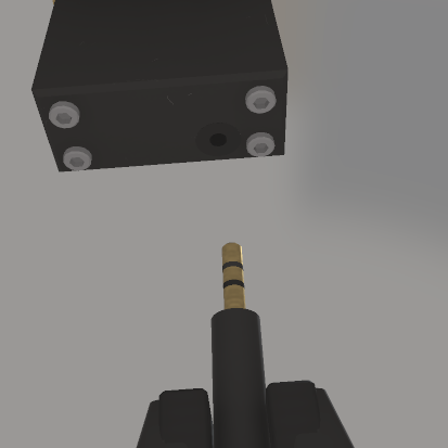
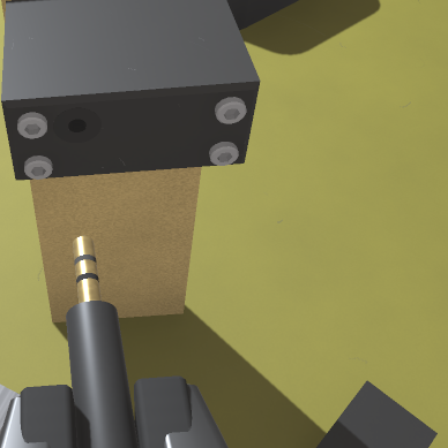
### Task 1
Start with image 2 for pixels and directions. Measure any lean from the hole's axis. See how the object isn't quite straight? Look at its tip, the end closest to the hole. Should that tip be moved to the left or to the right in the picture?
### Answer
Right
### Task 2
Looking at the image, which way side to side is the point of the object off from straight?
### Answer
Left
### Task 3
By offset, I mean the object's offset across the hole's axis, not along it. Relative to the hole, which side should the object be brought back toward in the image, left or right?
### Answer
Right
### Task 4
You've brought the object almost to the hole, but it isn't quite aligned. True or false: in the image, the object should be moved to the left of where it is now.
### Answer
False
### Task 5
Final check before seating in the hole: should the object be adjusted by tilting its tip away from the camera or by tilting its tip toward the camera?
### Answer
It should be adjusted by tilting its tip 2° toward the camera.
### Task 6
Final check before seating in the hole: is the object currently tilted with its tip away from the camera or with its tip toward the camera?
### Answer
It is tilted with its tip 2° away from the camera.
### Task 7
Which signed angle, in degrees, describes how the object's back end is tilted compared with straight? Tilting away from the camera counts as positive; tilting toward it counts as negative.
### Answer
-2°
